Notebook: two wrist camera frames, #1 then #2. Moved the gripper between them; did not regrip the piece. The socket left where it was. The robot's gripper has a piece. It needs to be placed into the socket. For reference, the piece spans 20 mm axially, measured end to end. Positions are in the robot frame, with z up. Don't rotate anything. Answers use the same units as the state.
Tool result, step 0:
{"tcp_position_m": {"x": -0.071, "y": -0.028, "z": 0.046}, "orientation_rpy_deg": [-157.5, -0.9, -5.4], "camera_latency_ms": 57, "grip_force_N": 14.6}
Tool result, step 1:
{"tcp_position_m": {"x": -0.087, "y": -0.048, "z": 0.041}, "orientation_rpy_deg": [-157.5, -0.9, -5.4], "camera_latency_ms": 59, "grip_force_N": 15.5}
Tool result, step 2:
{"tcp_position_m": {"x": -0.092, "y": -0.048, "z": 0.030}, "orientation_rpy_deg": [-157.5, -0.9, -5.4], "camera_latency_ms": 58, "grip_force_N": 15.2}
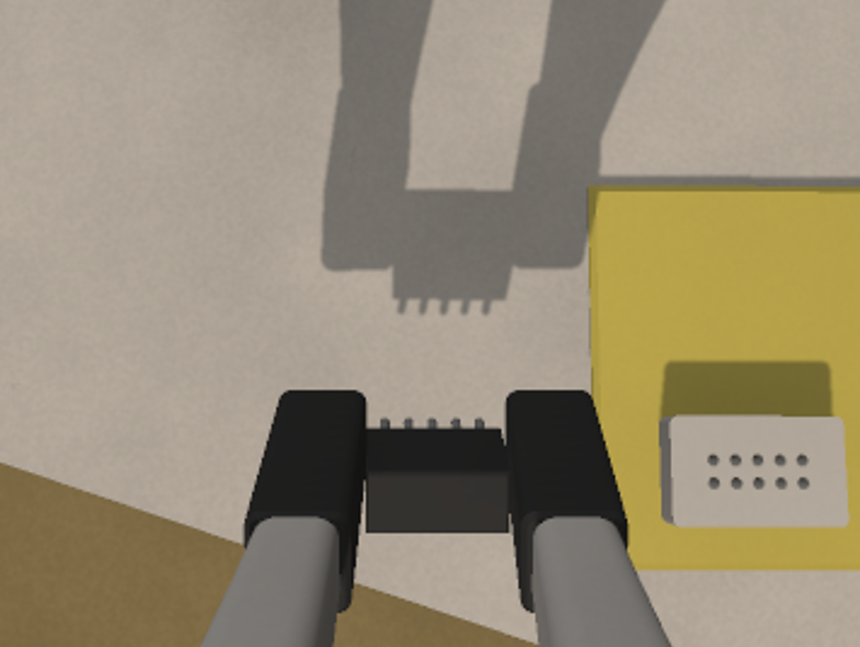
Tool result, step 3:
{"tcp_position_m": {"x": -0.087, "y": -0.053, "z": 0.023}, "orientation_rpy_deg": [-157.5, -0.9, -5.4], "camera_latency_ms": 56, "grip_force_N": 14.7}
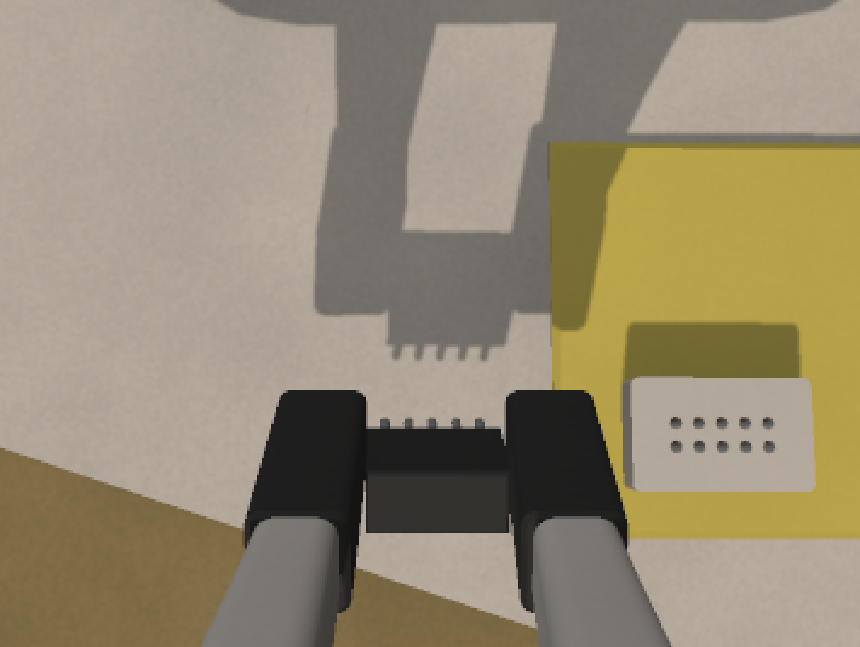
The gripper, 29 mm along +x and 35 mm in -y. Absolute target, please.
{"x": -0.058, "y": -0.088, "z": 0.023}
